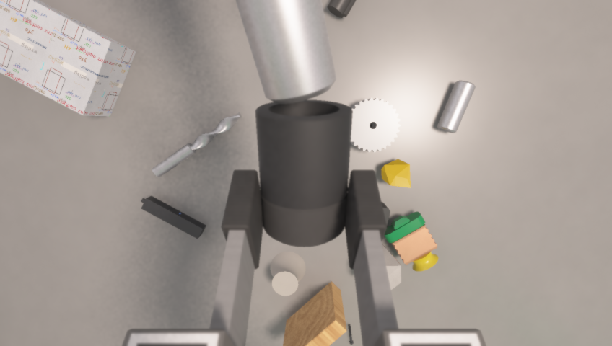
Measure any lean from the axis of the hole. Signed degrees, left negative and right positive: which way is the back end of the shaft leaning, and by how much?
-14°
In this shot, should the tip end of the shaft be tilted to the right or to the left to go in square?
It should be tilted to the left.
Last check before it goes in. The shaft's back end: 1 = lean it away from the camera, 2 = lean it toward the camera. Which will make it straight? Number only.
1
